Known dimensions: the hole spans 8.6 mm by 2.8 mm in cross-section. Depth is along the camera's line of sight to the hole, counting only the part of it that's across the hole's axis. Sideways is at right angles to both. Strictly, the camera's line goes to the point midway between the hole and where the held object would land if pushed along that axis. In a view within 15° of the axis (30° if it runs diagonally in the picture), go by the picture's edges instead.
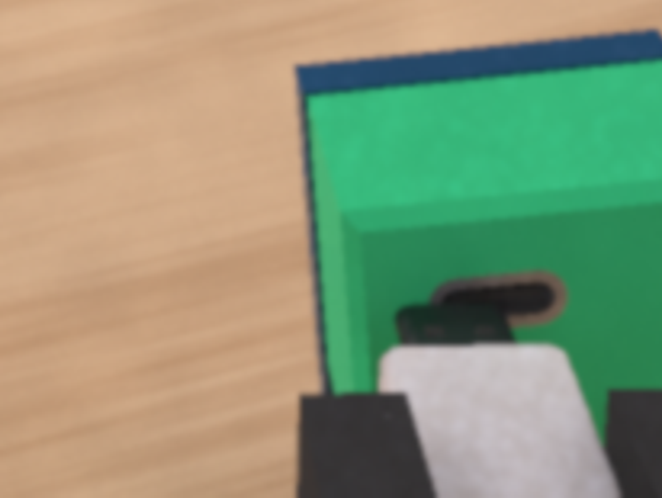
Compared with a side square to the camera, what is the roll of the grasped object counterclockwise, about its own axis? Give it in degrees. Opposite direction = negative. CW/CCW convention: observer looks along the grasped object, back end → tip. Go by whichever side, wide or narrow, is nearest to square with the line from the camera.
-18
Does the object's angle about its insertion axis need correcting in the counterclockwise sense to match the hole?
Yes.
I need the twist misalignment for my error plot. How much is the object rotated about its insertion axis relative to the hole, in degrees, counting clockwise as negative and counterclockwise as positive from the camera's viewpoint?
-6°
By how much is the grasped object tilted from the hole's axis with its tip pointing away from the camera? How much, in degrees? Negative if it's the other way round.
-5
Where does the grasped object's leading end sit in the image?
(449, 315)
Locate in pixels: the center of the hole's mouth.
(497, 301)
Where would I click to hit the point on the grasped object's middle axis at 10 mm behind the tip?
(479, 410)
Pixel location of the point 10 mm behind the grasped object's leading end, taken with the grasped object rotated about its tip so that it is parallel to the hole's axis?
(479, 399)
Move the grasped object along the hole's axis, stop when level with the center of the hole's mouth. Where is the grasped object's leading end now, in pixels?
(448, 313)
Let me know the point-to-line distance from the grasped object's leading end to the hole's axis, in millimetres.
3.7
